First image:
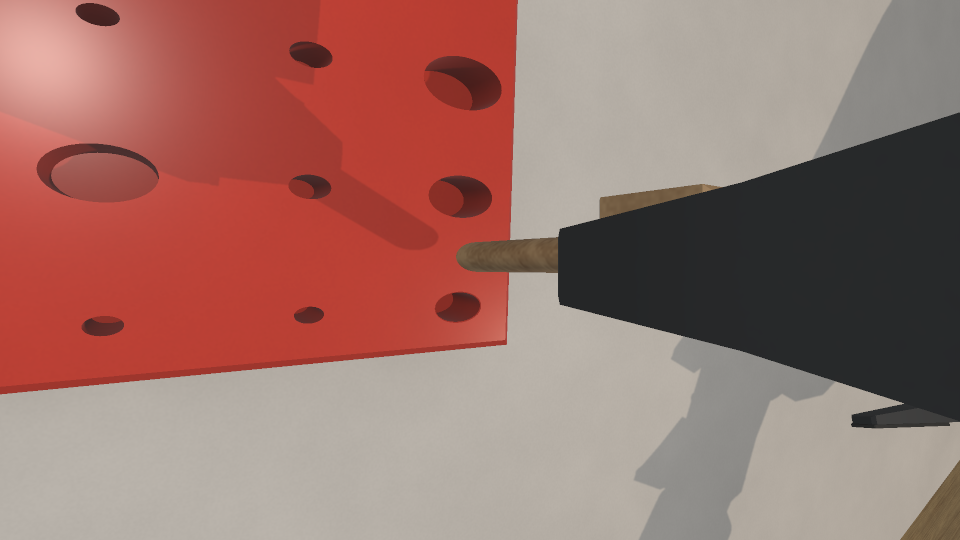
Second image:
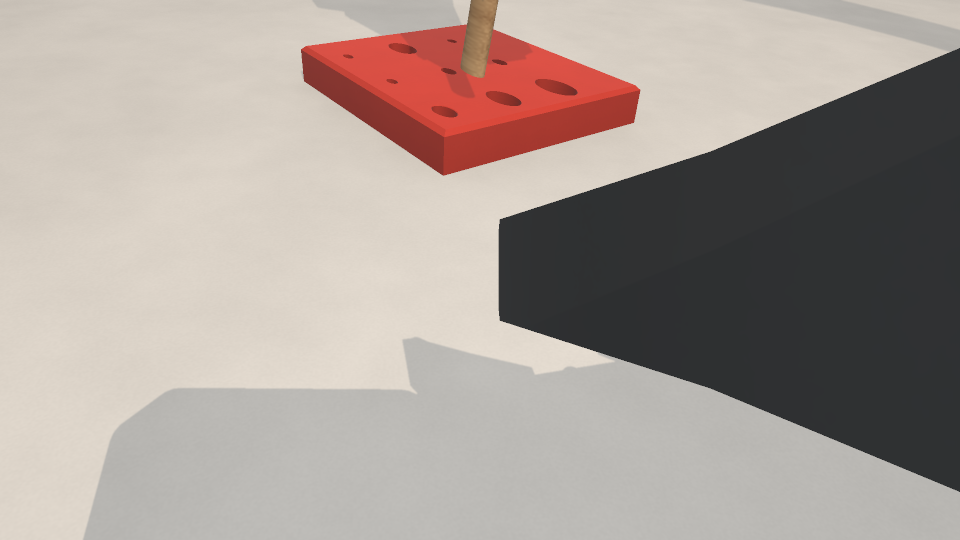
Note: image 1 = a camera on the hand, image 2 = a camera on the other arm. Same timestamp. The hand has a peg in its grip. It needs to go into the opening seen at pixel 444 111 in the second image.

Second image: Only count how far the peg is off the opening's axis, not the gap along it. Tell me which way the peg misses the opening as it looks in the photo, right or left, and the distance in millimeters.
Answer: Right, 9.9 millimeters
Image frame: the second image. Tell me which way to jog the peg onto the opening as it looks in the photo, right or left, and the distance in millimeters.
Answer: Left, 9.9 millimeters
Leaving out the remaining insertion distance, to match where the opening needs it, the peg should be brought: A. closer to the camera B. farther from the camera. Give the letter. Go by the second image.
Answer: A
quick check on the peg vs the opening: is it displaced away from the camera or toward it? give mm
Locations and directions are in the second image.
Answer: away from the camera, 9.7 mm
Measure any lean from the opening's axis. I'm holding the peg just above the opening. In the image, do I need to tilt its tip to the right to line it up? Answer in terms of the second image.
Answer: Yes
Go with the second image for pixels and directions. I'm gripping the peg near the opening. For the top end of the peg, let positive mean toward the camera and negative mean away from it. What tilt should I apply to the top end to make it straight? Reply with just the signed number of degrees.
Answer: -2.6
